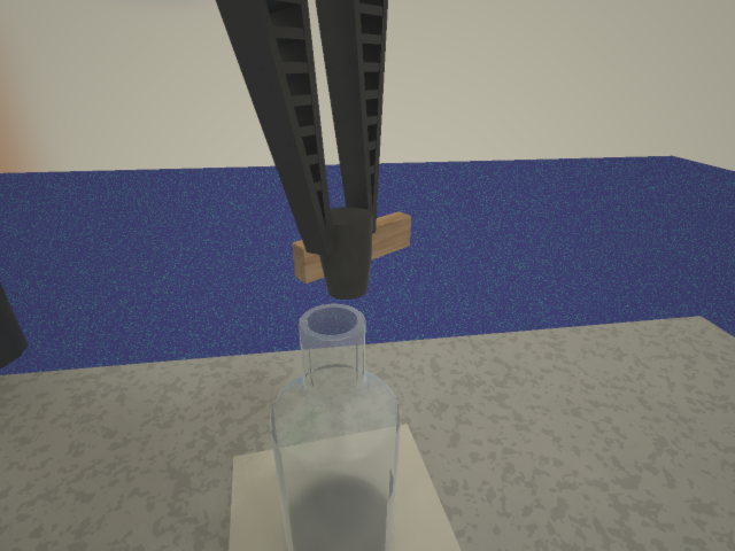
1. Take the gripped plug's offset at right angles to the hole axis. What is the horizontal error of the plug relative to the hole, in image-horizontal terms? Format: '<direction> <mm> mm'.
right 5.8 mm

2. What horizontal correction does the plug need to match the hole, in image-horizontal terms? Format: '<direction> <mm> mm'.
left 5.8 mm

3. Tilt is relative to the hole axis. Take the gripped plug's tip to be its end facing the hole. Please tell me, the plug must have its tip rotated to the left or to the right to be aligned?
To the left.

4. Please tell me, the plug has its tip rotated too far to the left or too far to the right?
Too far to the right.

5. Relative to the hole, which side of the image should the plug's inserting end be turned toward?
Left

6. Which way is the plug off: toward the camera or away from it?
Toward the camera, 1.5 mm.

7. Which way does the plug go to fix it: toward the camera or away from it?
Away from the camera, 1.5 mm.
